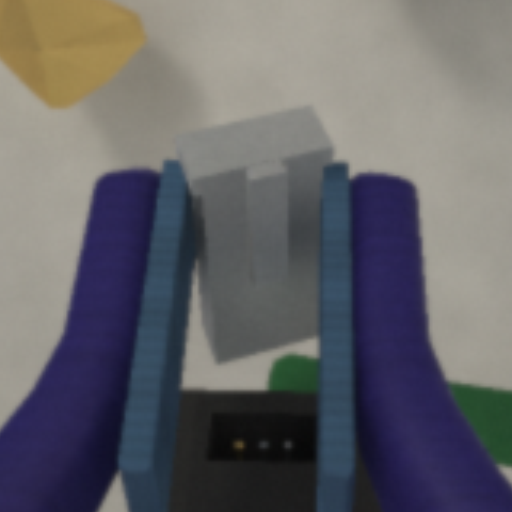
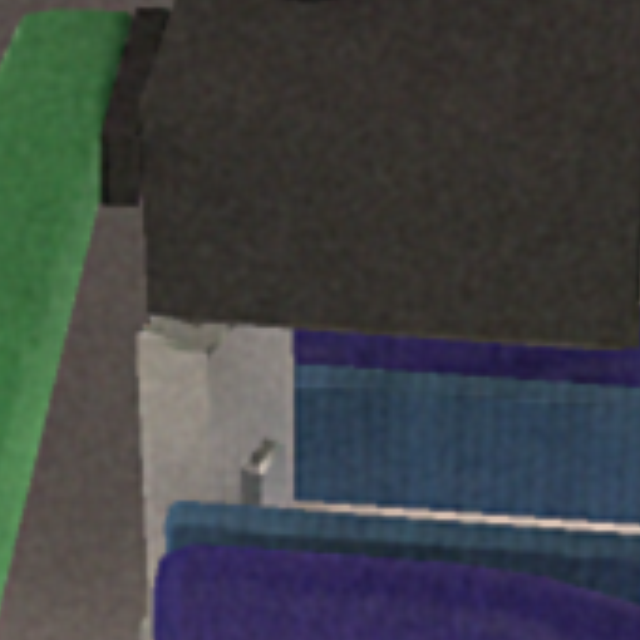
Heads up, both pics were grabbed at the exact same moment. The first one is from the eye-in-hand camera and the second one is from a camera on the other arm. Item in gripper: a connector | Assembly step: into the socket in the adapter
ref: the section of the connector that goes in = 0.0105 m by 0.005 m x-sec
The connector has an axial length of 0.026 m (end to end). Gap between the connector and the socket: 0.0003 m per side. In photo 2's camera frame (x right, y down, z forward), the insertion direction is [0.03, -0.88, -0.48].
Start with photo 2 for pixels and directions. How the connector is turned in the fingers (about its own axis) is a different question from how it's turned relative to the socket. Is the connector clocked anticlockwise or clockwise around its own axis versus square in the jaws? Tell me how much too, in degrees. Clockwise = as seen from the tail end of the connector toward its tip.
anticlockwise, 20°
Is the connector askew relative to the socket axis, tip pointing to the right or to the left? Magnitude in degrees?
0°
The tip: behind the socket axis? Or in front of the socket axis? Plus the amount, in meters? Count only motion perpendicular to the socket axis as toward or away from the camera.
behind, 0.0015 m
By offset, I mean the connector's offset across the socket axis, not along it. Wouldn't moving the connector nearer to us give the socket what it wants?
Yes
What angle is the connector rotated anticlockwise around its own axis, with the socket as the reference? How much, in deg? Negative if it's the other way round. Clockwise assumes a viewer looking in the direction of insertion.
+20
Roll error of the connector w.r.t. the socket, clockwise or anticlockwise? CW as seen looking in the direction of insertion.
anticlockwise
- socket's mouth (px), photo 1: [263, 436]
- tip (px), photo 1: [260, 333]
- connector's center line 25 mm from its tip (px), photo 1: [254, 148]
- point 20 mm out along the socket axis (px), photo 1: [259, 314]
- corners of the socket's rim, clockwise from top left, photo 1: [210, 412], [318, 414], [318, 462], [206, 460]
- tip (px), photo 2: [215, 294]
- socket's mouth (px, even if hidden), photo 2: [312, 188]
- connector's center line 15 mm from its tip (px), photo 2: [220, 477]
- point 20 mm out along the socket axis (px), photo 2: [316, 441]
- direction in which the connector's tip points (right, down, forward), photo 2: [0.03, -0.88, -0.48]
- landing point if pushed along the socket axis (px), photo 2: [211, 177]
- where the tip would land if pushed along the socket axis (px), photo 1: [261, 385]
